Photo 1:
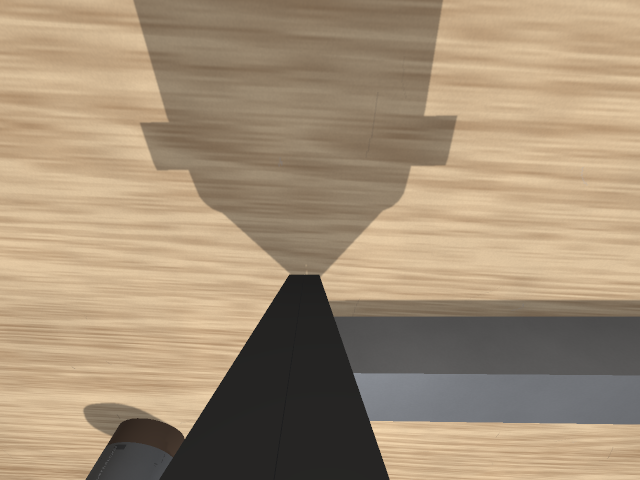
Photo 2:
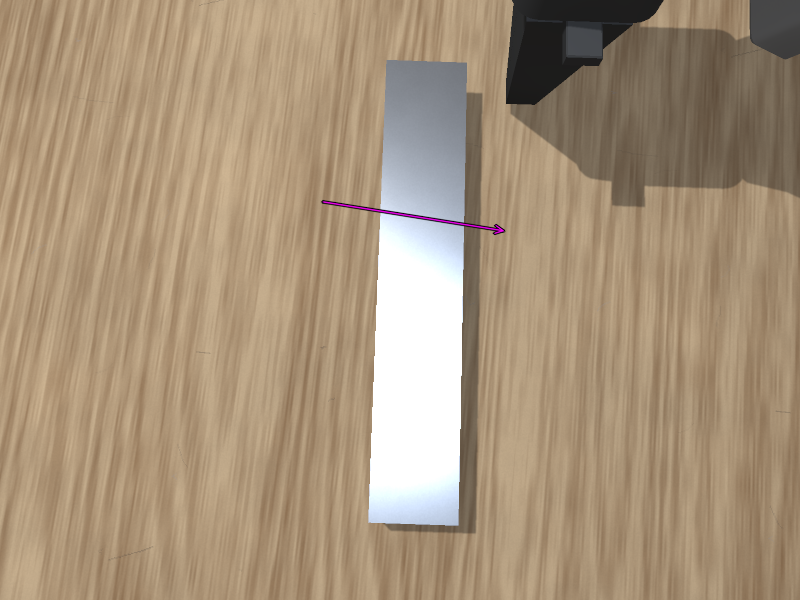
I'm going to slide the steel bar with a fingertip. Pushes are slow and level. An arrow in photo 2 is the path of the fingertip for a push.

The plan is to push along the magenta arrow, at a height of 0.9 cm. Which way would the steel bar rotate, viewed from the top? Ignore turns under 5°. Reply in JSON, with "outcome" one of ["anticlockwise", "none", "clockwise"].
{"outcome": "clockwise"}
